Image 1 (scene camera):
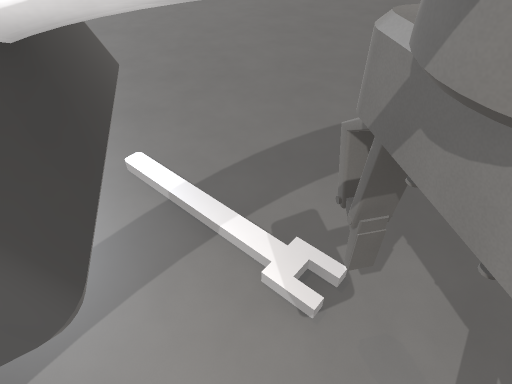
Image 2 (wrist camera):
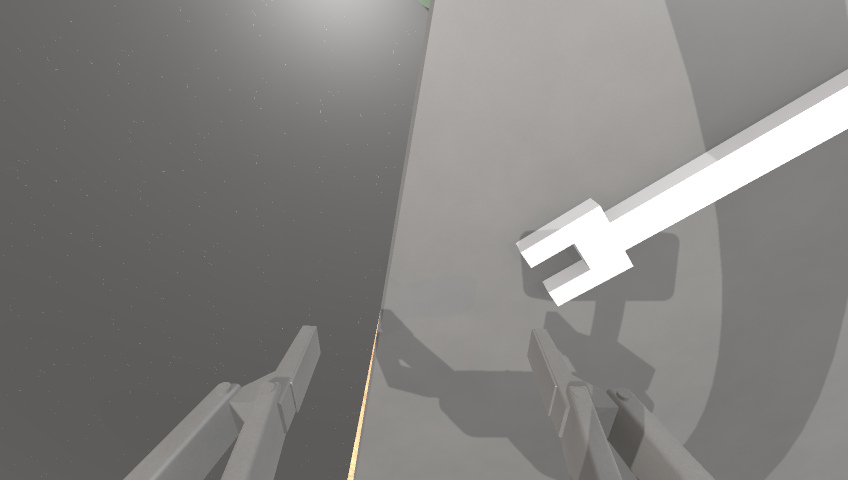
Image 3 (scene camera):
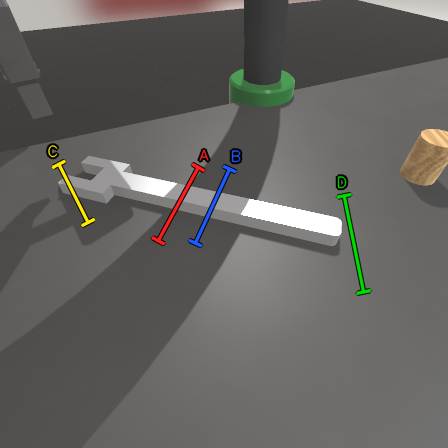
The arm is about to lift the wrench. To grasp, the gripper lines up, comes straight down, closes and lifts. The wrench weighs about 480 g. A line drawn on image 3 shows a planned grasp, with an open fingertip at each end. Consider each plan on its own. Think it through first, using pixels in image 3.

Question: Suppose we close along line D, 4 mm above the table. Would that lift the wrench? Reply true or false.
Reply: Open fingertips: (363, 292) and (344, 195)
Way in: clear.
Between the pads: nothing. They close 2 mm to the side of it.
Answer: false

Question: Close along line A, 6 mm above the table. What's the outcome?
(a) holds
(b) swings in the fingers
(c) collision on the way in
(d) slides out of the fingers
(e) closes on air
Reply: Open fingertips: (158, 240) and (198, 167)
Way in: clear.
The fingers overlap it by 6 mm from their tips.
Width at the pads: 19 mm
Once gripped, the pads press on it head-on.
Weight: about 480 g
Center of mass: (181, 197), 1 mm horizontally from the middle of where it's gripped
The pads can hold that.
Answer: a
